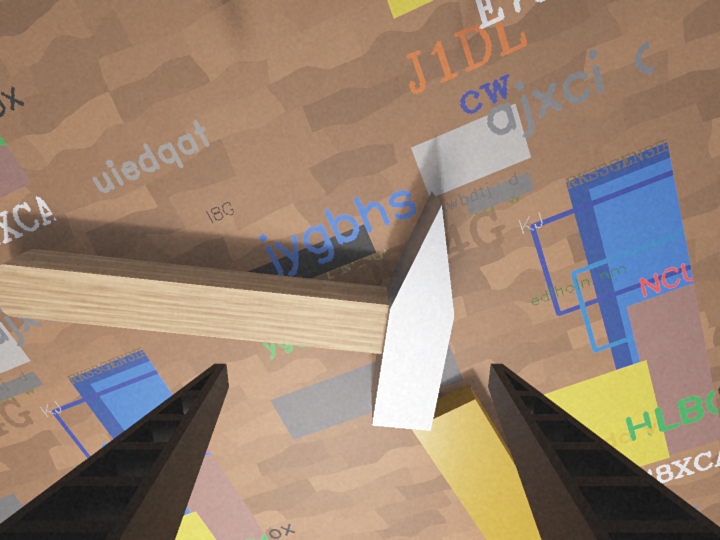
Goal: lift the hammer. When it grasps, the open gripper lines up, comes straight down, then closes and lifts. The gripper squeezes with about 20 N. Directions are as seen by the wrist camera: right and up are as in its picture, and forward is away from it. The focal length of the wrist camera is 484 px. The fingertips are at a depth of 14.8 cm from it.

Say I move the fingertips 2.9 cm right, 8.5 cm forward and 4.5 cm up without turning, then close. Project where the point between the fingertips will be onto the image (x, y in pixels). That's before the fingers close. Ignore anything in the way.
[420, 243]

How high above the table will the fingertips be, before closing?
1.0 cm

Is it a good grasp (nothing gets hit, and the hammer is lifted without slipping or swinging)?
No.
